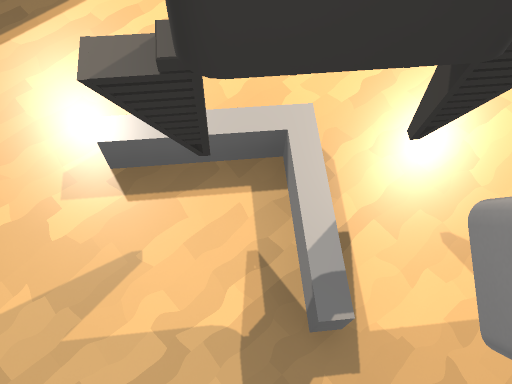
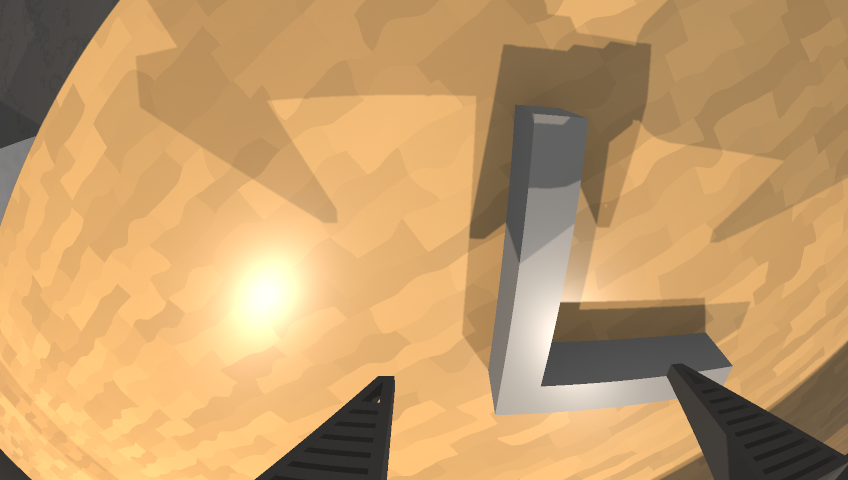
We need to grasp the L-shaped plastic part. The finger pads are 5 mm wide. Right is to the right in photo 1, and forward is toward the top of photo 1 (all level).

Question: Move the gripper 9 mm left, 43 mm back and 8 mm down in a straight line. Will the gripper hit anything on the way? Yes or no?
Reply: No
